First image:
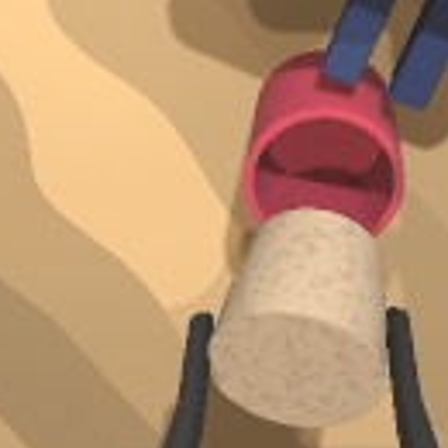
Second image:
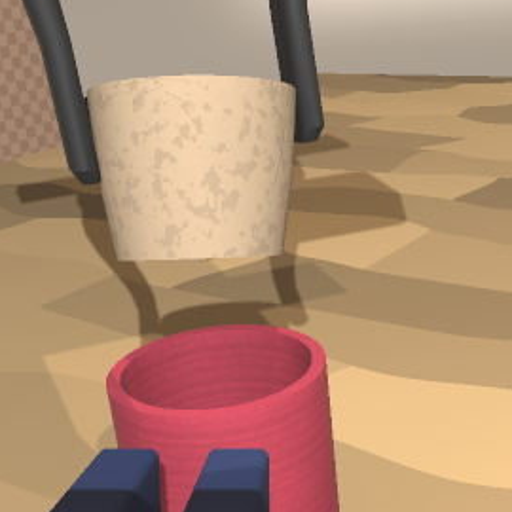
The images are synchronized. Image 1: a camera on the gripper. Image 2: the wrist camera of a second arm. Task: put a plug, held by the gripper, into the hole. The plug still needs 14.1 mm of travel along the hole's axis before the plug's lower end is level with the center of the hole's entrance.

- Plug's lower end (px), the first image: (317, 255)
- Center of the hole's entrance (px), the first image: (324, 182)
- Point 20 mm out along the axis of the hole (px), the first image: (323, 244)
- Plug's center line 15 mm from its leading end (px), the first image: (303, 329)
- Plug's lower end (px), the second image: (200, 257)
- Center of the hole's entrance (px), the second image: (216, 366)
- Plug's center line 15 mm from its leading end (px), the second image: (195, 148)
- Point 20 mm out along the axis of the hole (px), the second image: (197, 229)
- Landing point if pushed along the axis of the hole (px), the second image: (213, 349)
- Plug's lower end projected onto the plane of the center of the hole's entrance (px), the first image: (318, 211)
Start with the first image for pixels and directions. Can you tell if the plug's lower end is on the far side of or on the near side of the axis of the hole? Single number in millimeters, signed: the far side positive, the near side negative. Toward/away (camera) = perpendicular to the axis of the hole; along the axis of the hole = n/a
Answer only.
6.2
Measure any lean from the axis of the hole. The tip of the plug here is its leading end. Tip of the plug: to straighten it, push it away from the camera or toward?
Away
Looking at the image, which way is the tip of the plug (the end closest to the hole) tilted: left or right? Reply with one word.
right
